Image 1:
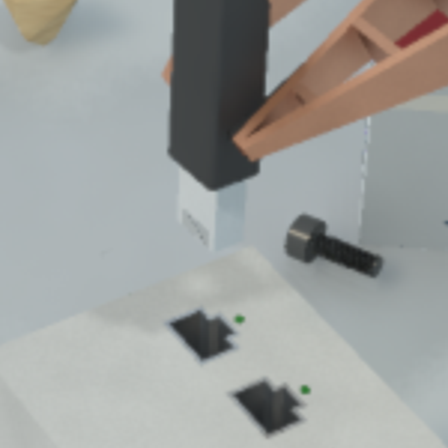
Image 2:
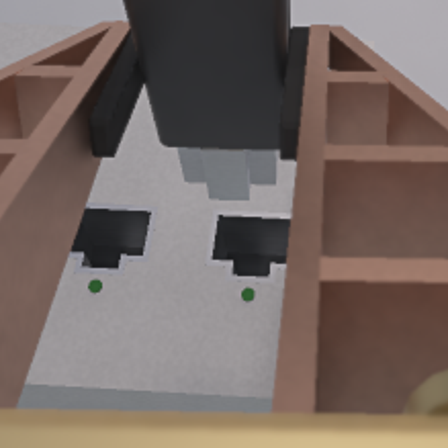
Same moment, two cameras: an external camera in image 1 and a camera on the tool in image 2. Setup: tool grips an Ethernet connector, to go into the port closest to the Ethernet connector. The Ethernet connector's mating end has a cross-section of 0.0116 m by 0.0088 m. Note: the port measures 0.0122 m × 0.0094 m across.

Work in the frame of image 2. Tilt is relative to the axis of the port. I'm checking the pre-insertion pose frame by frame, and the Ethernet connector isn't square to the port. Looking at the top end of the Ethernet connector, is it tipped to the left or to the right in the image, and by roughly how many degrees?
To the right, about 2°
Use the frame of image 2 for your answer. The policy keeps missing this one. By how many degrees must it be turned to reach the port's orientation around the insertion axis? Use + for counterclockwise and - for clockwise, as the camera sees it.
-2°
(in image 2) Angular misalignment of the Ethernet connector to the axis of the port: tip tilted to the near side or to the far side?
far side
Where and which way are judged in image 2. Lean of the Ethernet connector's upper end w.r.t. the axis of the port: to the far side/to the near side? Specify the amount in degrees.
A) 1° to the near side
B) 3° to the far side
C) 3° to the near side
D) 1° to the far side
C
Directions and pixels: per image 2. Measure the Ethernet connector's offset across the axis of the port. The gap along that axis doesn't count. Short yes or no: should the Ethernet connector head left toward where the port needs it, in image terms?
No
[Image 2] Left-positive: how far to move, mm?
-1.1 mm
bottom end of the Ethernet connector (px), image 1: (210, 231)
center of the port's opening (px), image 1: (201, 335)
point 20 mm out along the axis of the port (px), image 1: (204, 256)
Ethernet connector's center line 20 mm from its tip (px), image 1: (214, 142)
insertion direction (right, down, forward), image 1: [-0.07, 0.75, 0.66]
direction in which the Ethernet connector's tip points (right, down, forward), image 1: [-0.08, 0.79, 0.61]
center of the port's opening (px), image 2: (254, 239)
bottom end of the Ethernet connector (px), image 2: (232, 160)
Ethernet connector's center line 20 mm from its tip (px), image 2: (224, 85)
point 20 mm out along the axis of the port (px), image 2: (244, 180)
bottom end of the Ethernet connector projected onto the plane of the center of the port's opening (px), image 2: (248, 242)
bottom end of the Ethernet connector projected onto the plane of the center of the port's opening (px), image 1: (206, 337)
